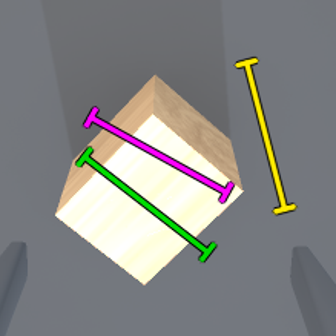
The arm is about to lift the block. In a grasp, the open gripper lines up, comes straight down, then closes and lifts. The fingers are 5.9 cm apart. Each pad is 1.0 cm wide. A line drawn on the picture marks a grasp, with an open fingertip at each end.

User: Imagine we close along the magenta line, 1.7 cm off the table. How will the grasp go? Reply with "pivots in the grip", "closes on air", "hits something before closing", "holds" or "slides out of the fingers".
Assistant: holds
